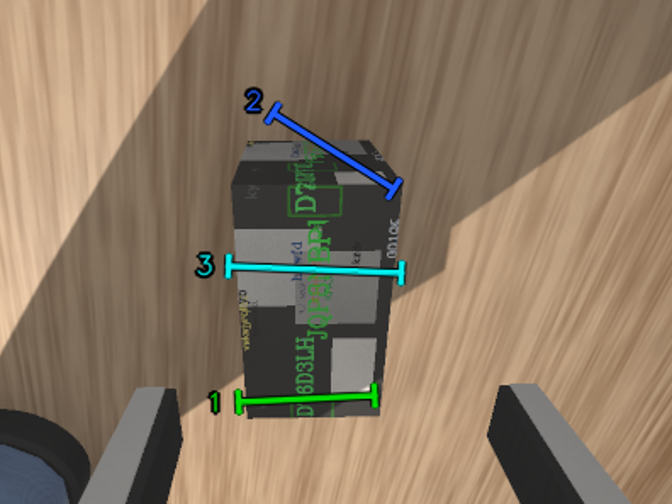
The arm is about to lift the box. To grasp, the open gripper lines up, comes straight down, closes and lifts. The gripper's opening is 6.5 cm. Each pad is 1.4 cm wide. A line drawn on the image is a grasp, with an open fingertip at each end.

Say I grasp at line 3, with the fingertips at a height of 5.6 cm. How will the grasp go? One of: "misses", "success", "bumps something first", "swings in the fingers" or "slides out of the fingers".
success
